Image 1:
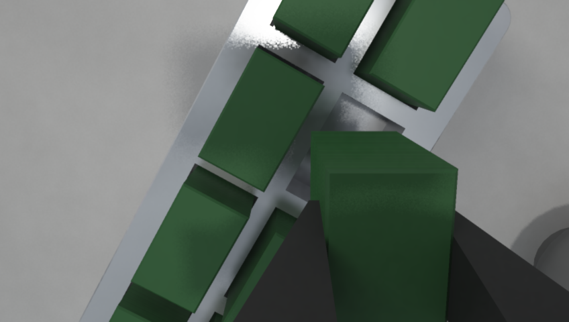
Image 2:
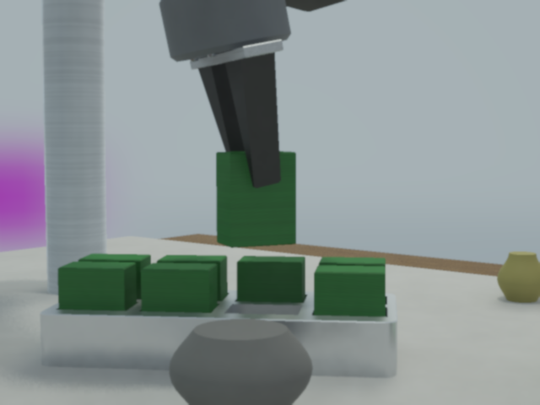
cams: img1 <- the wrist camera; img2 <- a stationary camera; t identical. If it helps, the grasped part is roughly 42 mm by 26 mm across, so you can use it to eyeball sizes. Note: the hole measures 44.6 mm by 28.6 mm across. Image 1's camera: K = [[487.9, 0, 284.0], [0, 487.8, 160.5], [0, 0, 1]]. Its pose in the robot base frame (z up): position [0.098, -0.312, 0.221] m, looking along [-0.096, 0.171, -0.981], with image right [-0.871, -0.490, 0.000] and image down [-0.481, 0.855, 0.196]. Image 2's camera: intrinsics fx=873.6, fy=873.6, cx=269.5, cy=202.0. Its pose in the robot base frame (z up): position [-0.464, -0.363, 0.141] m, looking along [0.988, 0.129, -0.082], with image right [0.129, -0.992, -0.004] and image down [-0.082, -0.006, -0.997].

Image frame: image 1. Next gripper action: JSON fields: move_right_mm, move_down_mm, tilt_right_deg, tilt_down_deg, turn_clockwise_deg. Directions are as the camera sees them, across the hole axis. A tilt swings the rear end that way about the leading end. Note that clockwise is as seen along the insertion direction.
{"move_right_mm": 2.7, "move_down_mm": -4.0, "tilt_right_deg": 0, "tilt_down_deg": 0, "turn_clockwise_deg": 29}
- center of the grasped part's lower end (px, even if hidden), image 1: (351, 196)
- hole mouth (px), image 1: (344, 159)
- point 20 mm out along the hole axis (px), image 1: (351, 170)
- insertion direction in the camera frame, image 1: [0.00, -0.20, 0.98]
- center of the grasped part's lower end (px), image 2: (256, 243)
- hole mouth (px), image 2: (264, 309)
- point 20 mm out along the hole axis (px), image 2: (264, 276)
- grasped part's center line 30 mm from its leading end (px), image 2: (255, 194)
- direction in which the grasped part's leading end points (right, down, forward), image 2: [0.00, 1.00, 0.08]
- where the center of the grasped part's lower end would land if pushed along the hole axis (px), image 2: (256, 308)
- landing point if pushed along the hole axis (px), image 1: (337, 169)

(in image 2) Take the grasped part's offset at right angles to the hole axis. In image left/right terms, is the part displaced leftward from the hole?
Yes
